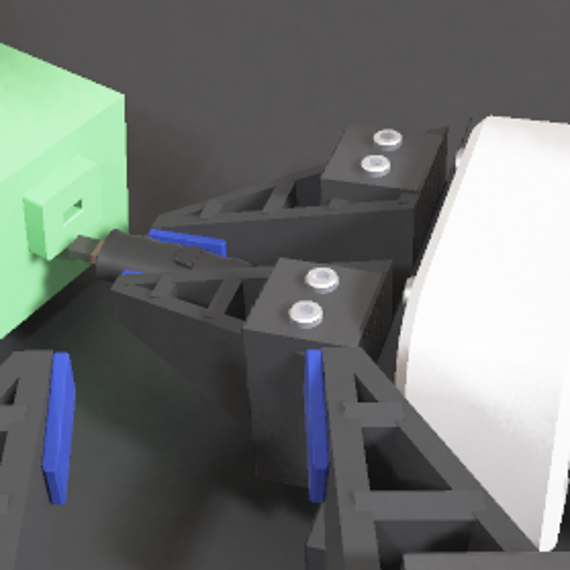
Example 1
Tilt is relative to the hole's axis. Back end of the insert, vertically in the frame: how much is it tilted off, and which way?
11°, up
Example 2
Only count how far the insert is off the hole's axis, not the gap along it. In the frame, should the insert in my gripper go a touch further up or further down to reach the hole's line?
up
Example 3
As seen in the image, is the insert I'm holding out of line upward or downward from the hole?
downward
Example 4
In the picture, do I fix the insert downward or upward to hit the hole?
Fix it upward in the picture.
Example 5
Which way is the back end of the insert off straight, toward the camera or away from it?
Away from the camera, by 10°.
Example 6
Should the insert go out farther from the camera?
No
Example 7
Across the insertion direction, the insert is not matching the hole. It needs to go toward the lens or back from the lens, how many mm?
Toward the lens, 1.6 mm.
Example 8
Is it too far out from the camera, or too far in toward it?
Too far out from the camera, 1.6 mm.
